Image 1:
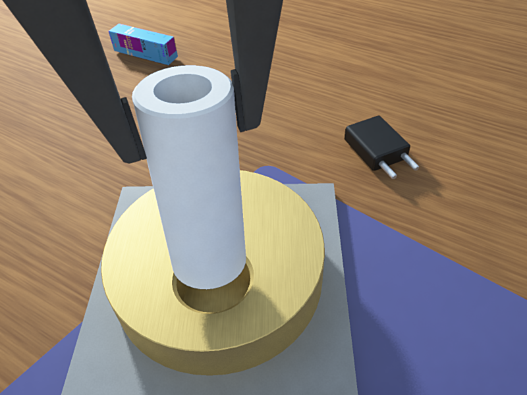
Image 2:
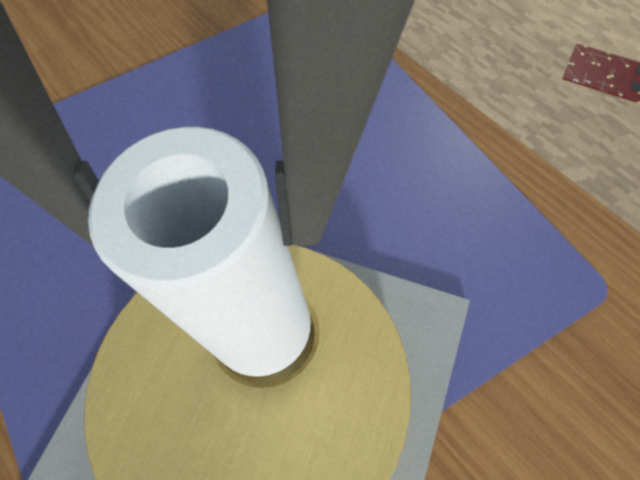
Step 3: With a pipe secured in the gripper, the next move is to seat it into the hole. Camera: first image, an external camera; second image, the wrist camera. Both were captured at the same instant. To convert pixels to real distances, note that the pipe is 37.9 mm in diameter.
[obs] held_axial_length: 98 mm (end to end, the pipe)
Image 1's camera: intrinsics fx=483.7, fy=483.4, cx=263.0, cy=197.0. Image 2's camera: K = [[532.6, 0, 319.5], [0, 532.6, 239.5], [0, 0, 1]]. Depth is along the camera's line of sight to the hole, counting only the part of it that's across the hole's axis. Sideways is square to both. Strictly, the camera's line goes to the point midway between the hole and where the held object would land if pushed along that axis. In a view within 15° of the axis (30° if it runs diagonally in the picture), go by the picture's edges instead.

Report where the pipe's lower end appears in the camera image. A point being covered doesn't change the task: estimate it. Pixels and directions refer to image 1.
[209, 258]

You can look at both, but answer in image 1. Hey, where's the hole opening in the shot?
[213, 277]

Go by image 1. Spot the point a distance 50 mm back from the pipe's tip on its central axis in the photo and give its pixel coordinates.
[197, 185]

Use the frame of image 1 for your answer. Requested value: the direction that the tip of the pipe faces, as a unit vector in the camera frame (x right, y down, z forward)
[0.02, 0.74, 0.67]

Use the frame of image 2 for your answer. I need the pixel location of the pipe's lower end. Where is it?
[259, 324]

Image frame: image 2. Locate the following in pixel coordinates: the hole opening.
[265, 332]

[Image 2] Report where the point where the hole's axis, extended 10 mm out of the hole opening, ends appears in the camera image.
[261, 324]

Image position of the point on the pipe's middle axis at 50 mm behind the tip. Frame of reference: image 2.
[229, 278]

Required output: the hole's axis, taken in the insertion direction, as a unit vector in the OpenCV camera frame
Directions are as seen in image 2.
[0.03, 0.48, 0.88]

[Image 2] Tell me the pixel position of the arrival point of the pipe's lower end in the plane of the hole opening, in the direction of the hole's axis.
[264, 336]

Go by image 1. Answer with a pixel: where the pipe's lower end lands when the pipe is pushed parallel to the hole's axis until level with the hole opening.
[212, 274]

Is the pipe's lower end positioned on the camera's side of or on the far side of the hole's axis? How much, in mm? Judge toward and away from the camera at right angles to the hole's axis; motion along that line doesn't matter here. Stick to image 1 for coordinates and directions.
far side, 2 mm

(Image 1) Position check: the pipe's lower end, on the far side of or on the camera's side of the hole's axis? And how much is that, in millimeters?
far side, 2 mm

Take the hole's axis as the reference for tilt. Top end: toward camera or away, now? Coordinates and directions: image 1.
away

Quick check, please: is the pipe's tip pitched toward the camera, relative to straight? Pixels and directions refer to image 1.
Yes

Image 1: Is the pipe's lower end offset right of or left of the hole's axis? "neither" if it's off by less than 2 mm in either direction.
neither

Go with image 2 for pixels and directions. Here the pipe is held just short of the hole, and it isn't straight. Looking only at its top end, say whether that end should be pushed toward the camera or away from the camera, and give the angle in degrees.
Away from the camera, 3.0°

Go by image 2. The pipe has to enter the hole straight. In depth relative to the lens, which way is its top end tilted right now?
Toward the lens
